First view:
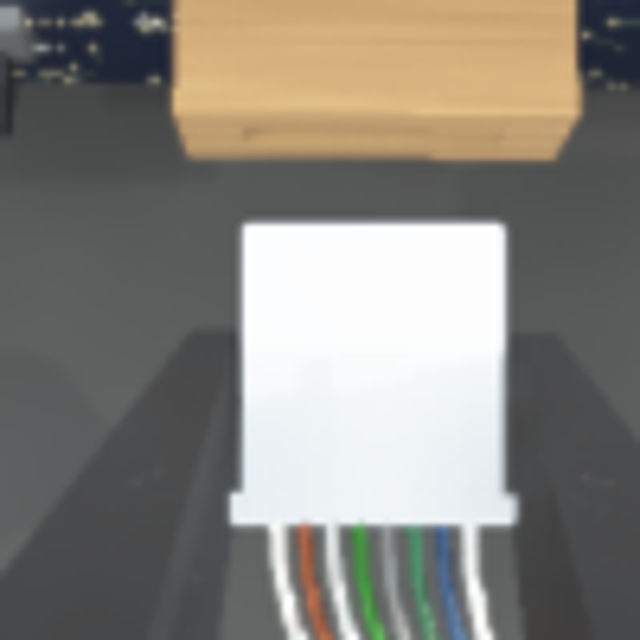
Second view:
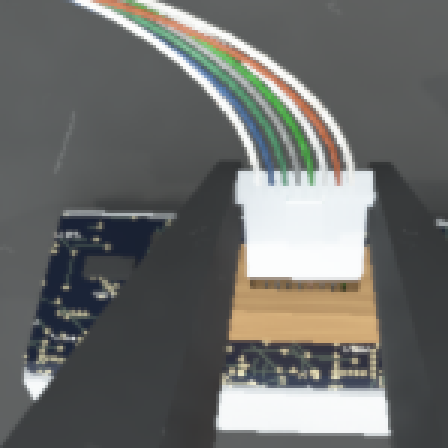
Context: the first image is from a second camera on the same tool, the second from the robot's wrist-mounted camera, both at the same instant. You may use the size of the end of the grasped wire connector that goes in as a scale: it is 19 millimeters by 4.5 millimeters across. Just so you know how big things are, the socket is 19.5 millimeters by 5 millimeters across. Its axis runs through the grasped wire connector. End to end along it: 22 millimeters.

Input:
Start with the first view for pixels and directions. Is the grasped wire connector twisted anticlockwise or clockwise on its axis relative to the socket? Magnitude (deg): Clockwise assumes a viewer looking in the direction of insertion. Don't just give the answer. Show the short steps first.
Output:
Across its leading end, its midline runs from x=245, y=229 to x=501, y=229
Matched to the socket, that would run from x=245, y=228 to x=501, y=230
So it's rolled about 2° anticlockwise
Answer: anticlockwise, 2°

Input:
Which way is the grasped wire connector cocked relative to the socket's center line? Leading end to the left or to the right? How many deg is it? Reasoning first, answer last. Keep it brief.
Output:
Leading end at x=373, y=229
20 mm back along its center line: x=372, y=499
If it were straight, that would be at x=372, y=499
The difference has a component of 0.0 px to the left
At about 13.72 px/mm, that's 0.0 / 13.72 = 0.0 mm
Its rear end leans asin(0.0 / 20) = 0° that way
Answer: 0°

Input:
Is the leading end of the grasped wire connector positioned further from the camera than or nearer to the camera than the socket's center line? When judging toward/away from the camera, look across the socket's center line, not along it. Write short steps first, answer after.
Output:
The first view: leading end at x=373, y=229, socket at x=373, y=136
The second view: leading end at x=304, y=267, socket at x=304, y=278
Let g be the gap along the axis, d the offset away from the first view's camera, and s the offset to the right in the first view
s ≈ 0.0 mm
In the first view it looks 6.9 mm out along the axis: 0.97 g + 0.23 d = 6.9
In the second view it looks 1.9 mm out along the axis: 0.57 g + 0.82 d + 0.01 s = 1.9
Solving: g = 7.9 mm, d = -3.1 mm
Answer: nearer

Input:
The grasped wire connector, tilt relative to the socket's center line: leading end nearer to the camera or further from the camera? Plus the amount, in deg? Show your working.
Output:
If it were straight, the grasped wire connector would be seen about 80° from end-on
It's seen about 80° from end-on
Its rear end leans 80 - 80 = 0°
Answer: 0°

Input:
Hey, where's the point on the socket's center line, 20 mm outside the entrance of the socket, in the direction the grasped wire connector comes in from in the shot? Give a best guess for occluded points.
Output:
x=373, y=397

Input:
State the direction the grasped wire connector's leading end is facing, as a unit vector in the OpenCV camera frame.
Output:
[0.00, -0.99, 0.10]

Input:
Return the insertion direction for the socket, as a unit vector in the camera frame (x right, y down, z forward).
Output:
[0.00, -0.99, 0.10]

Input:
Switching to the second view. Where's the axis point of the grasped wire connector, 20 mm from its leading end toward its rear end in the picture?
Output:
x=304, y=191

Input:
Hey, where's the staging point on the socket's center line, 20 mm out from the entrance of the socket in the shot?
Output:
x=304, y=207

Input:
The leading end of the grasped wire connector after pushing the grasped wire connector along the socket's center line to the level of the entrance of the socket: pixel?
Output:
x=304, y=292

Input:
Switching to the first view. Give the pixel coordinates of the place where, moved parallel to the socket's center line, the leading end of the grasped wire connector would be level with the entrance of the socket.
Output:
x=373, y=127

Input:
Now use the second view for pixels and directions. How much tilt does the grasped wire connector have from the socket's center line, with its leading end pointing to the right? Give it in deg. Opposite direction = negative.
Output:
0

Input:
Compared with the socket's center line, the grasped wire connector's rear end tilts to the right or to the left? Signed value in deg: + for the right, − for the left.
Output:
0
